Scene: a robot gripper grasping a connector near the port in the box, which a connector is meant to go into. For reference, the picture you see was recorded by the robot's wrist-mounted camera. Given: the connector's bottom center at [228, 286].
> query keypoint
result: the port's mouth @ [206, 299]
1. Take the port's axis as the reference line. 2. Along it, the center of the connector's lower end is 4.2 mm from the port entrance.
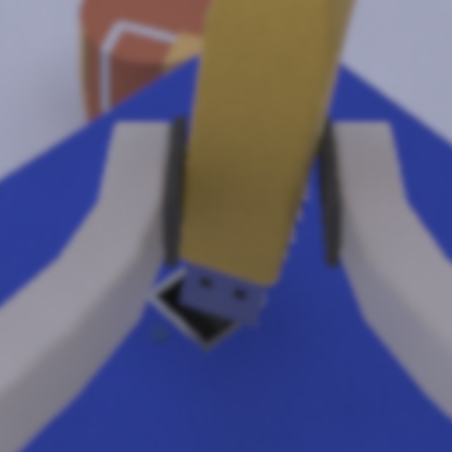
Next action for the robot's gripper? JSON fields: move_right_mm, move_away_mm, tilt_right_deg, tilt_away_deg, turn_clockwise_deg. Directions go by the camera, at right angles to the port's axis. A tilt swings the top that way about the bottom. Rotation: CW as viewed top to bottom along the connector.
{"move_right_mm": -2.2, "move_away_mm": 1.3, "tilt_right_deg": -4, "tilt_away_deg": 7, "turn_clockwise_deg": 30}
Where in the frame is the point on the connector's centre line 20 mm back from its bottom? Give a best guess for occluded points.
[249, 179]
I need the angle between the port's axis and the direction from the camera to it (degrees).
37
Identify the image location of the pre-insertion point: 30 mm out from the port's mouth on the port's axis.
[210, 101]
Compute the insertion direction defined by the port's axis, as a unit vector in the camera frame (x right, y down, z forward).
[-0.03, 0.70, 0.71]
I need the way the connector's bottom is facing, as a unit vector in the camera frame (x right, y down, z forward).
[-0.11, 0.60, 0.79]
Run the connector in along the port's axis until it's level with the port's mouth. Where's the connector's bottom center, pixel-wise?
[227, 311]
